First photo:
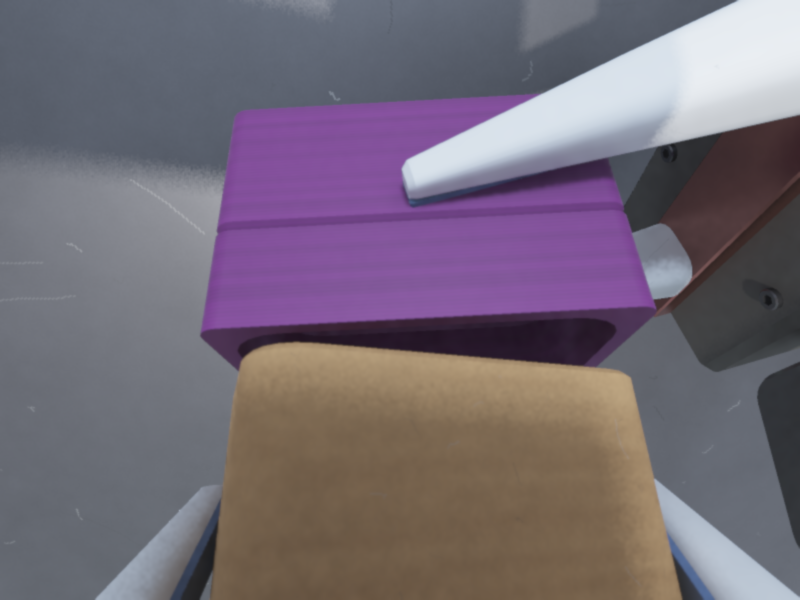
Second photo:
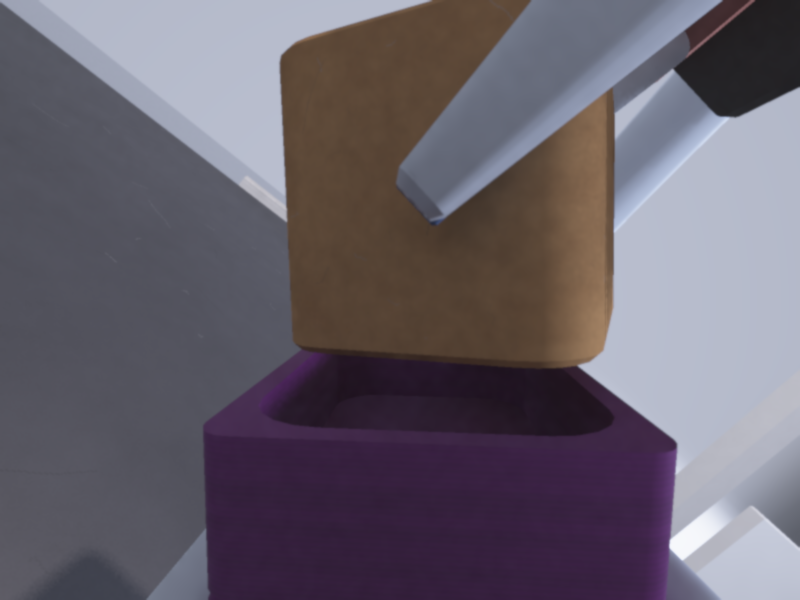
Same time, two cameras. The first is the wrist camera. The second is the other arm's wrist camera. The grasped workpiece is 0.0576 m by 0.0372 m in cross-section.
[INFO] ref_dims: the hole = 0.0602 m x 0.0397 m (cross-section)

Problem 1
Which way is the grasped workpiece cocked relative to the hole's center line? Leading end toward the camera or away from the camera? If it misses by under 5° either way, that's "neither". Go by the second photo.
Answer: neither
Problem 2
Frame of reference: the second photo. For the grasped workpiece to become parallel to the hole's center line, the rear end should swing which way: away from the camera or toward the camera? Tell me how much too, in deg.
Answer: toward, 0.8°
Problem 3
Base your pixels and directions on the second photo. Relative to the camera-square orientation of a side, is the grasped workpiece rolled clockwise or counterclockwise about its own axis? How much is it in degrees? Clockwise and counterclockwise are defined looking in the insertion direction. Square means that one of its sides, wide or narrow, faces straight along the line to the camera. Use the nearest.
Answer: clockwise, 15.9°
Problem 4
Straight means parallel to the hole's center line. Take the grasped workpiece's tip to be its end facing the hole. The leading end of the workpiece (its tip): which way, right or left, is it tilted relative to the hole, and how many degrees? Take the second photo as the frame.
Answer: Right, 2.6°
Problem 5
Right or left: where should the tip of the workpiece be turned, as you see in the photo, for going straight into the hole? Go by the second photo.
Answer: left
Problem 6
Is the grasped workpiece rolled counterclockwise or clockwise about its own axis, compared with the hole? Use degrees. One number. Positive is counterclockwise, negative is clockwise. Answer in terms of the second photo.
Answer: -22.2
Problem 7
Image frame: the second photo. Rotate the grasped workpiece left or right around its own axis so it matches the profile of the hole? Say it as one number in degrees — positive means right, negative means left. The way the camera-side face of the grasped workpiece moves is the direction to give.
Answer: +22.2
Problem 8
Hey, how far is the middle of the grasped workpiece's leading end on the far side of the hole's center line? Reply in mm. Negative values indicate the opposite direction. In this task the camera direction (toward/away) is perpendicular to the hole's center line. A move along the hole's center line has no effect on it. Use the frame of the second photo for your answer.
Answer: +1.1
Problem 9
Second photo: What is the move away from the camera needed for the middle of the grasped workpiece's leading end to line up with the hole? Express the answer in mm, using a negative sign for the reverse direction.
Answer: -1.1
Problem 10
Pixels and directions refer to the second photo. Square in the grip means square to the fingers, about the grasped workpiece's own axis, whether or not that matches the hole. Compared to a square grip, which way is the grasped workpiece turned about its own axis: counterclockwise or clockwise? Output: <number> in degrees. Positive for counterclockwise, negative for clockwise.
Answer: -21.0
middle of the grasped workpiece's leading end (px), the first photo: (424, 388)
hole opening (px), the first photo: (424, 368)
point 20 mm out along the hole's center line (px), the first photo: (433, 485)
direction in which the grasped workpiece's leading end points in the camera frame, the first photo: [-0.03, -0.92, 0.40]
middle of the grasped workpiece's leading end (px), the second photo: (482, 324)
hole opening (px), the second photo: (431, 360)
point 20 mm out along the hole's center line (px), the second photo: (434, 234)
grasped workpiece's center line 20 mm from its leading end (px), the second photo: (480, 197)
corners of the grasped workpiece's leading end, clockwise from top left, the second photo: (277, 350), (440, 305), (609, 308), (590, 372)
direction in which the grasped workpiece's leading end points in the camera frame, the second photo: [0.03, 1.00, 0.08]
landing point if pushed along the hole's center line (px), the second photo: (481, 360)
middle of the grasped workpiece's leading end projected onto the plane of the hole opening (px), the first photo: (422, 353)
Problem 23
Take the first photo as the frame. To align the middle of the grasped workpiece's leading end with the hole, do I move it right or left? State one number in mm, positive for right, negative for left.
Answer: +0.3
